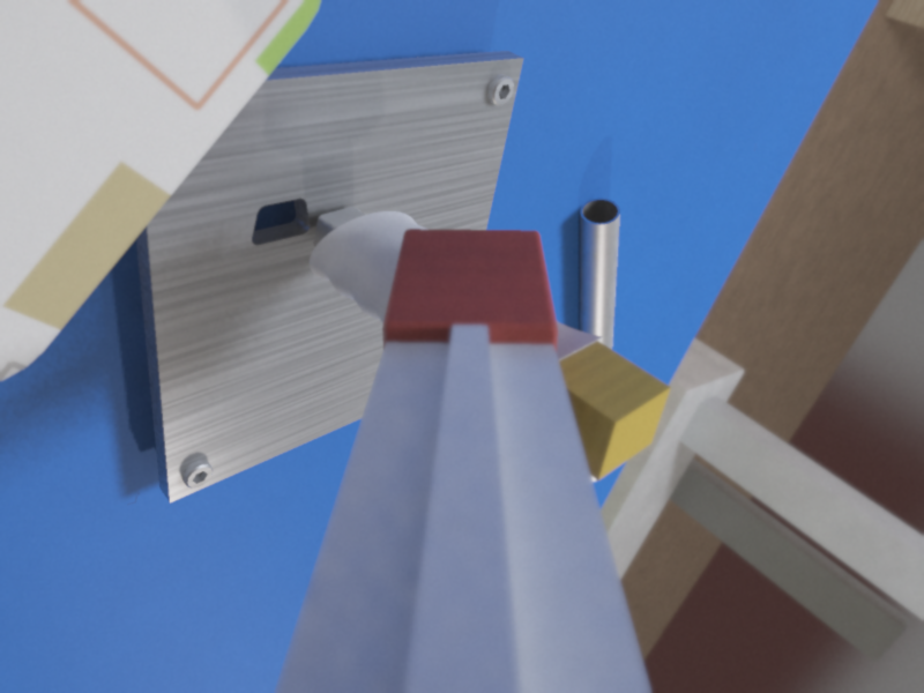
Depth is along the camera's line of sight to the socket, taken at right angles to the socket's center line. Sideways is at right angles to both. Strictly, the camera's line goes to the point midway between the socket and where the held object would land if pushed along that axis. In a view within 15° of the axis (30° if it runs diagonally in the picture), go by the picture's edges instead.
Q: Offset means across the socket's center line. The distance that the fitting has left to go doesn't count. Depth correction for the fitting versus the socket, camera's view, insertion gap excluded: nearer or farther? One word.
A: nearer

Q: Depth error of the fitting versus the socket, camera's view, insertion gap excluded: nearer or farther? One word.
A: farther

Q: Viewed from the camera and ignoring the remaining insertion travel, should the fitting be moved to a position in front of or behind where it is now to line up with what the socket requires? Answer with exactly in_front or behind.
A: in_front

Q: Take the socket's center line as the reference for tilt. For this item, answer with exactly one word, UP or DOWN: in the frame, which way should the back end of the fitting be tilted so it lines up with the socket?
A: DOWN

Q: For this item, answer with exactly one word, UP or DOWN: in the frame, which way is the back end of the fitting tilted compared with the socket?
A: UP

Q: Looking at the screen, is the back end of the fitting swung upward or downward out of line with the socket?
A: upward

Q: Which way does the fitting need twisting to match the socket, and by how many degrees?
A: Clockwise, 3°

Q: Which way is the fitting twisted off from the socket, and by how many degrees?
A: Counterclockwise, 3°

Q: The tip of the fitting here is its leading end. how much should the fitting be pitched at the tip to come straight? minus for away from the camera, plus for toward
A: +2°

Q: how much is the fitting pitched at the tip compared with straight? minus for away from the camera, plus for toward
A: -2°
